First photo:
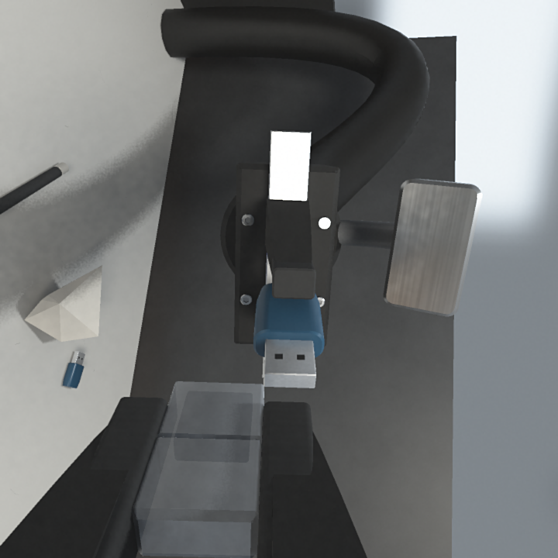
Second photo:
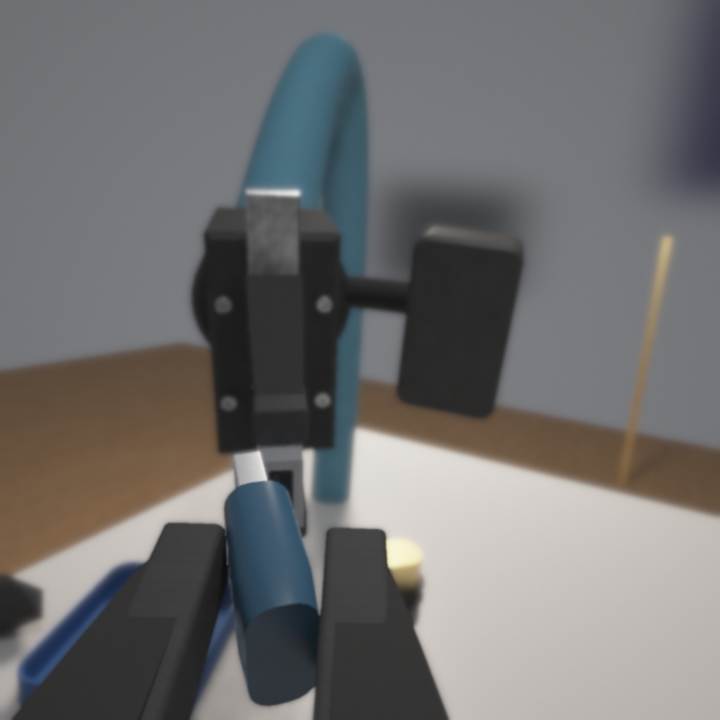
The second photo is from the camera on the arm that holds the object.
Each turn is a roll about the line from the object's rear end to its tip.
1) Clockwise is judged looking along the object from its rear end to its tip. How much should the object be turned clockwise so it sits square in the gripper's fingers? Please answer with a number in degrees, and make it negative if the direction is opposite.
0
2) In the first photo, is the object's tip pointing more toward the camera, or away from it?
Toward
